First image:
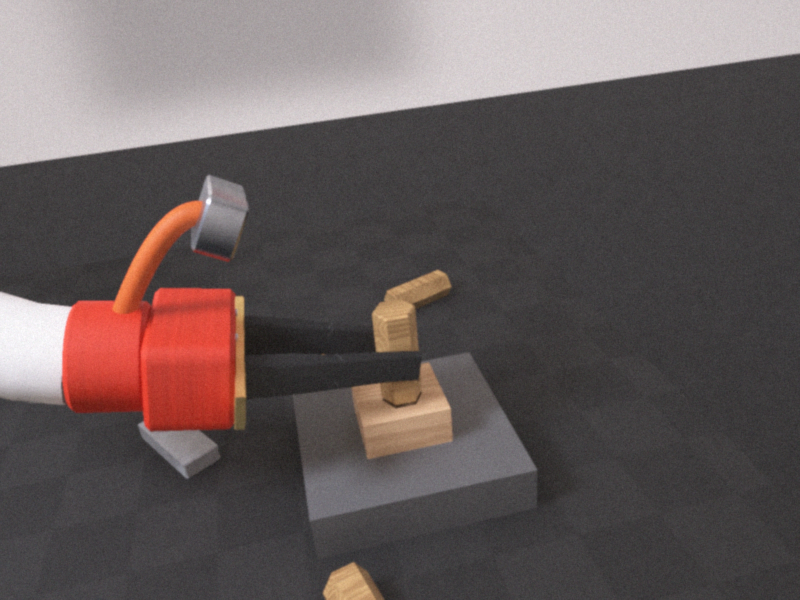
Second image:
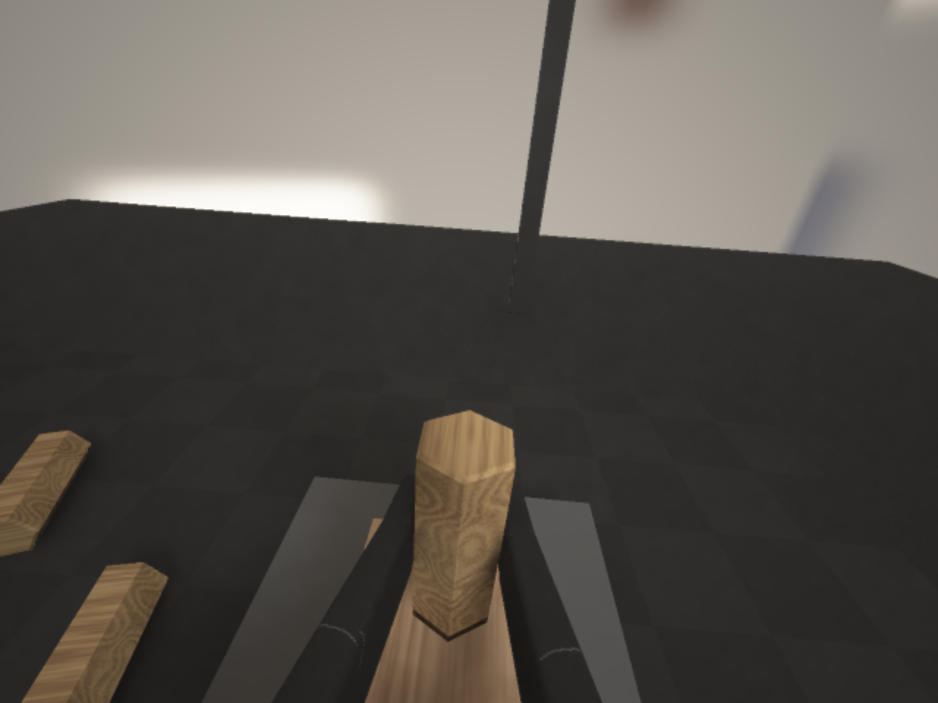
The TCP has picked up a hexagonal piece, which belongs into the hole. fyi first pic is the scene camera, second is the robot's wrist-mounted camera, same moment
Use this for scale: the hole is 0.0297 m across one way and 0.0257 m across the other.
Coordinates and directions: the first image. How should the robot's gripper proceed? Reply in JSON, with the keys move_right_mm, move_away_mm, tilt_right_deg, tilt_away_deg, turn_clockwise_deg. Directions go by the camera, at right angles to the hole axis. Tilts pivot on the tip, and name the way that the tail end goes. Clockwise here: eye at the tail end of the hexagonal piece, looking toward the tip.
{"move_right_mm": 0.1, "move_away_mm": 0.0, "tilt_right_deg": 0, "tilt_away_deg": 0, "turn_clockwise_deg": 0}
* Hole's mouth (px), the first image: (402, 396)
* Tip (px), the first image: (401, 393)
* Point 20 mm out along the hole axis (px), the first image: (399, 373)
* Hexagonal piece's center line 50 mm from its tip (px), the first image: (395, 334)
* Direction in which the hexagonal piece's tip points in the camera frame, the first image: [0.08, 0.87, 0.48]
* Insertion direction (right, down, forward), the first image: [0.09, 0.87, 0.48]
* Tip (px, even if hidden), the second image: (452, 592)
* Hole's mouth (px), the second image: (451, 596)
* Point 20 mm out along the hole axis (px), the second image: (454, 561)
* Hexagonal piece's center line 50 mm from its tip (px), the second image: (462, 492)
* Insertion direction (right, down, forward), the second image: [-0.06, 0.87, 0.49]
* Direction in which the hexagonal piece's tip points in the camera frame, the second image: [-0.07, 0.87, 0.48]
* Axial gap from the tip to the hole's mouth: 2.2 mm
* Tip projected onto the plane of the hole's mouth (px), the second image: (451, 596)
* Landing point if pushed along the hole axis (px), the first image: (402, 396)
